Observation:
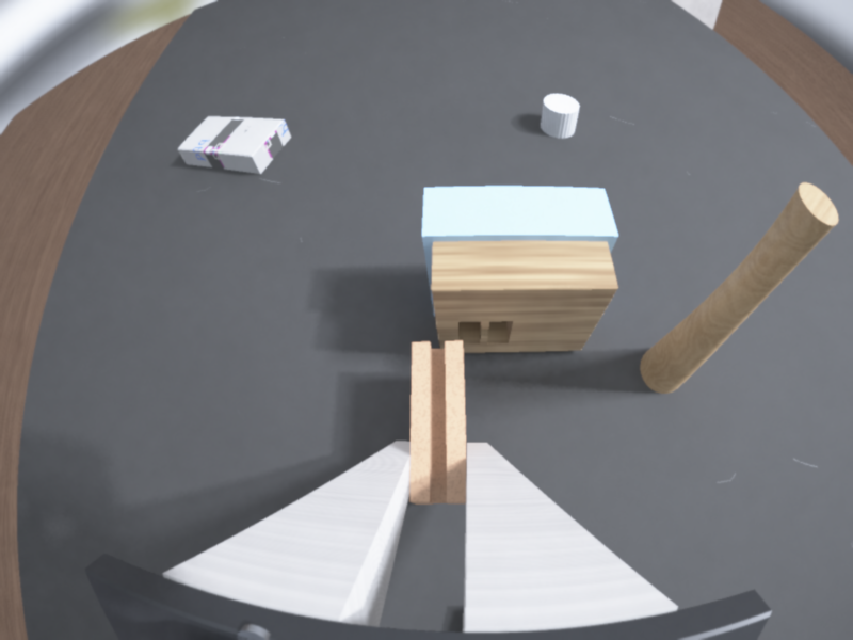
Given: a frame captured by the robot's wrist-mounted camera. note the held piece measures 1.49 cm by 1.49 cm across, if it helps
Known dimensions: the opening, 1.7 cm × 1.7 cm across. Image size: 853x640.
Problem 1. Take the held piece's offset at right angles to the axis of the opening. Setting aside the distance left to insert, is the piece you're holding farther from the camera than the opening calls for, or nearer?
Nearer

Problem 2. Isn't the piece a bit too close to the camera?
Yes

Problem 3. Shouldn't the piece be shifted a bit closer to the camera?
No

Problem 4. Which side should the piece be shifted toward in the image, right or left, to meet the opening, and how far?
Right, 14.6 mm
